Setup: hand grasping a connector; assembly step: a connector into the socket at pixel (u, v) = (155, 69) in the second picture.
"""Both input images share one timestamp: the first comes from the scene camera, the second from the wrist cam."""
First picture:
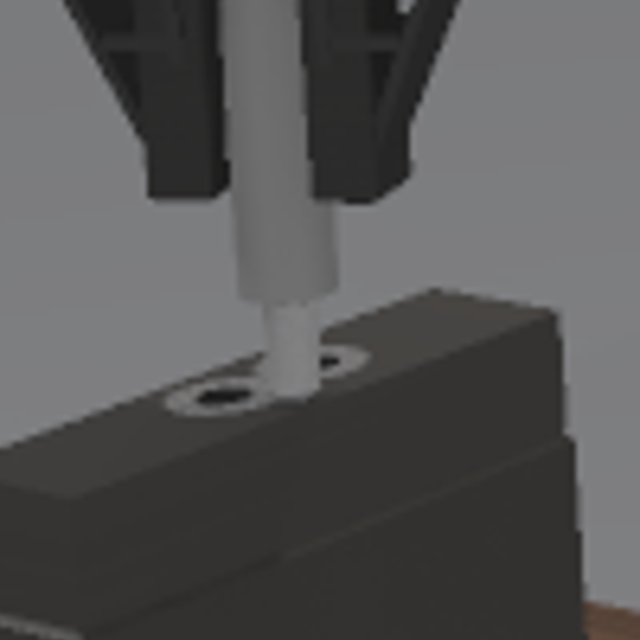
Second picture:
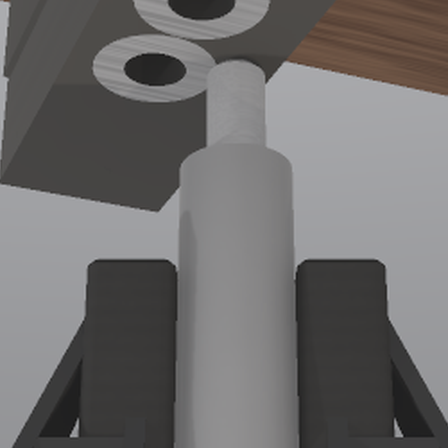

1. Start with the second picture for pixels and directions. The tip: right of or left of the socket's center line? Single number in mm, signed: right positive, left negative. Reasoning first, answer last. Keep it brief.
Tip at [236, 70], socket at [155, 69]
Gap along the axis ≈ 0.2 mm
Pushed straight in, it lands at [236, 68]
Its miss has a component of 81.0 px right
Scale that way ≈ 10.47 px/mm
Offset = 81.0 / 10.47 = 7.7 mm
So: 7.7
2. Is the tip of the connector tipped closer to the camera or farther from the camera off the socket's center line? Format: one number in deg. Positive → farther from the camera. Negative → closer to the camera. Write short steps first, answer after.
Tip at [236, 70]
30 mm back along its center line: [236, 367]
If it were straight, that would be at [236, 369]
The difference has a component of 2.0 px closer to the camera
At about 3.85 px/mm, that's 2.0 / 3.85 = 0.5 mm
Its rear end leans asin(0.5 / 30) = 1° that way, so its tip points farther from the camera
So: 1
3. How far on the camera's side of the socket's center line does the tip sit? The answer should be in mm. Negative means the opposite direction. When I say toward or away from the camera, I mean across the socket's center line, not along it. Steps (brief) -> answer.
The second picture: tip at [236, 70], socket at [155, 69]
The first picture: tip at [294, 395], socket at [223, 396]
Let g be the gap along the axis, d the offset away from the second picture's camera, and s the offset to the right in the second picture
s ≈ 7.7 mm
In the second picture it looks -0.3 mm out along the axis: 0.85 g + 0.53 d - 0.02 s = -0.3
In the first picture it looks -0.7 mm out along the axis: 0.96 g - 0.25 d - 0.14 s = -0.7
Solving: g = 0.2 mm, d = -0.6 mm
So: 0.6
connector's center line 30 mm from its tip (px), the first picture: [277, 108]
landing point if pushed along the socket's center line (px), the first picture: [294, 397]
